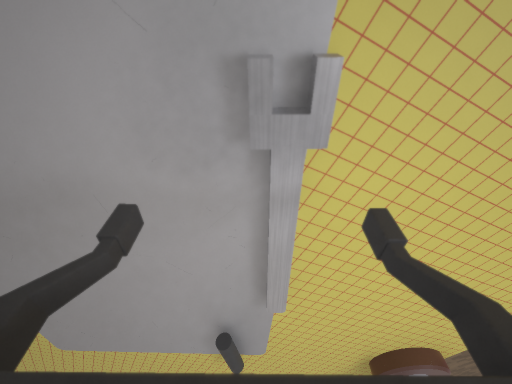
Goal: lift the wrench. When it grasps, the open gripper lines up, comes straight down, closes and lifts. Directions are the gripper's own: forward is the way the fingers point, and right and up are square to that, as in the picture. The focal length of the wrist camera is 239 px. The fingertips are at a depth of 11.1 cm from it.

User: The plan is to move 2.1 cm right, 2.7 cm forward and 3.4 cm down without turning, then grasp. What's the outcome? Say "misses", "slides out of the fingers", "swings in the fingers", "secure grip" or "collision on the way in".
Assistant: secure grip
